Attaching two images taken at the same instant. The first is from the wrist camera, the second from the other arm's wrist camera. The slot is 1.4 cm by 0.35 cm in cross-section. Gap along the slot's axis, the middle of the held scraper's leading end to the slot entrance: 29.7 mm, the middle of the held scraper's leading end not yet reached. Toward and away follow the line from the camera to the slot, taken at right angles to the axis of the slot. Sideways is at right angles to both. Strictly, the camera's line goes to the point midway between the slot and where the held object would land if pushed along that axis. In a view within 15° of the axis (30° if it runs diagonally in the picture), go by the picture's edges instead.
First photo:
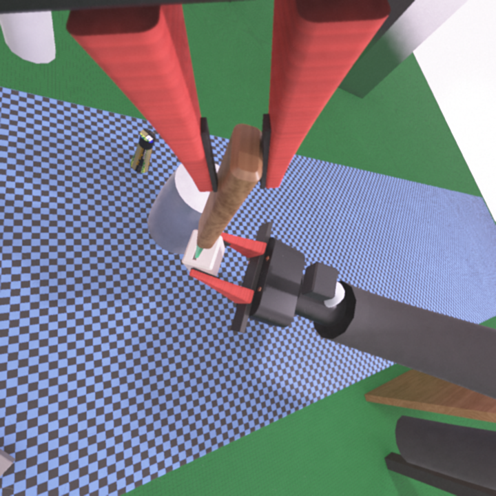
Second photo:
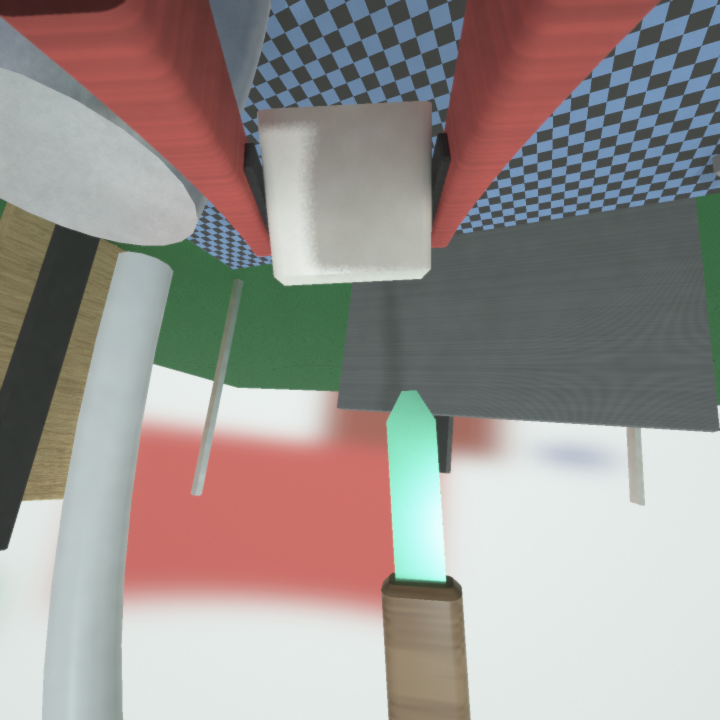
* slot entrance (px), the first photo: (196, 252)
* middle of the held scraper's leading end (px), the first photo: (196, 252)
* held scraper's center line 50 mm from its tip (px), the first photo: (205, 233)
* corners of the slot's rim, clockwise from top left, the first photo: (197, 245), (200, 246), (195, 259), (192, 259)
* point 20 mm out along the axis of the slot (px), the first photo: (192, 244)
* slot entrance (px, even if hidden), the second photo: (371, 277)
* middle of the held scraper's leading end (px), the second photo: (409, 390)
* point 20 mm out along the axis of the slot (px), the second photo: (374, 349)
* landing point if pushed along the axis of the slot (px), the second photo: (408, 277)
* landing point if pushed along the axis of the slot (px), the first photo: (202, 263)

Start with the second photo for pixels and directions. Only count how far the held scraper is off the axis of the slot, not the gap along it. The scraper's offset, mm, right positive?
9.3 mm

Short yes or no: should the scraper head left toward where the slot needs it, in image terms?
Yes

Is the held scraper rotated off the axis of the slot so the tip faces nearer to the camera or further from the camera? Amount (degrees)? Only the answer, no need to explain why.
further, 19 degrees

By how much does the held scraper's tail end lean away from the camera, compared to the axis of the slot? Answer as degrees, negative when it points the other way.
-19

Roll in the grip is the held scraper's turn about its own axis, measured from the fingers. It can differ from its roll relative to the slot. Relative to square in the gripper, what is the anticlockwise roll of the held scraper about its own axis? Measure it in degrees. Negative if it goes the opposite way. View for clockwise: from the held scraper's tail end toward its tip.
-7

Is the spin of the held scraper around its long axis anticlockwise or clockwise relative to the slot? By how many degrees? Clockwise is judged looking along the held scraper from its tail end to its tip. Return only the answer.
anticlockwise, 12 degrees

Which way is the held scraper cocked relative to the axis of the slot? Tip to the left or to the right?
left

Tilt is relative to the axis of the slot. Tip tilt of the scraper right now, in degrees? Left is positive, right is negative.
+2°

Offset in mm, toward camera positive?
7.9 mm
